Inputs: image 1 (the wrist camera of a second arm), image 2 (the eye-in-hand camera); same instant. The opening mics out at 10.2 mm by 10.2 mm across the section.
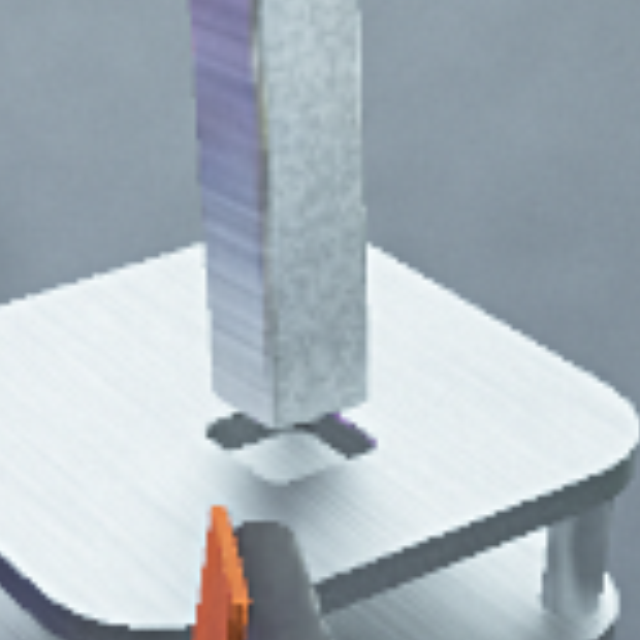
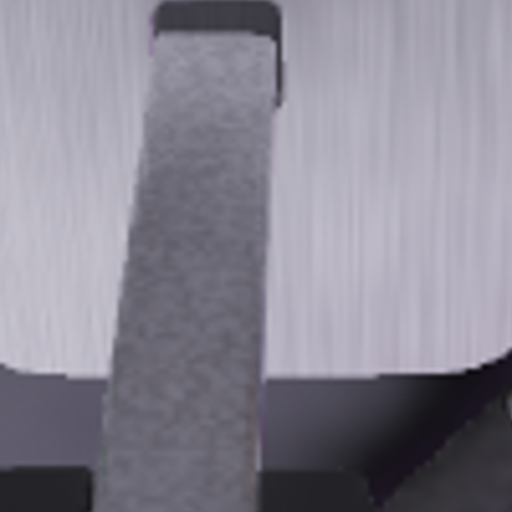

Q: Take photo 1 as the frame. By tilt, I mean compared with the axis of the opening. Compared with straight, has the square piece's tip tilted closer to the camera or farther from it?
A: Closer to the camera.

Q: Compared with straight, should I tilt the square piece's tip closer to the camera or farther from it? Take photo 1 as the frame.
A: Farther from the camera.

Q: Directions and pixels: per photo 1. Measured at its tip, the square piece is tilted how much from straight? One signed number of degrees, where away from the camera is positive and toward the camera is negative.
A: -5°

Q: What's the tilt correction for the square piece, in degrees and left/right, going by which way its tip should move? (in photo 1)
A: 4° left

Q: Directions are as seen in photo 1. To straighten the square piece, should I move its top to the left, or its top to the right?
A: Top to the right

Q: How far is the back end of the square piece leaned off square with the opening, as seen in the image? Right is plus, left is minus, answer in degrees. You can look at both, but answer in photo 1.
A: -4°
